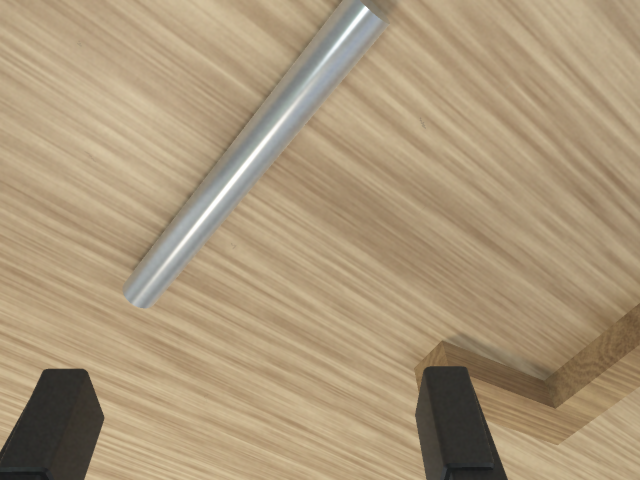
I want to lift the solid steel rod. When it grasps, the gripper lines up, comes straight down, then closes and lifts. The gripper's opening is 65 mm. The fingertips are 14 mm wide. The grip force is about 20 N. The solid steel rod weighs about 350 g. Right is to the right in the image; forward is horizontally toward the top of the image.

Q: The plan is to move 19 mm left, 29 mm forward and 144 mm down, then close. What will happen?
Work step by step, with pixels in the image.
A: Open fingertips: (142, 26) and (317, 27)
Their height above the table: 3 mm
Way in: a finger hits the solid steel rod at (333, 62).
Answer: A finger hits the solid steel rod on the way in.

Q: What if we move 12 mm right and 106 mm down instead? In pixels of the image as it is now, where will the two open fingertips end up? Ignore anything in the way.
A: (221, 144) and (406, 144)

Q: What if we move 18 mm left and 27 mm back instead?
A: (47, 469) and (329, 466)

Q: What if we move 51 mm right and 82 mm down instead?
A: (335, 178) and (538, 178)
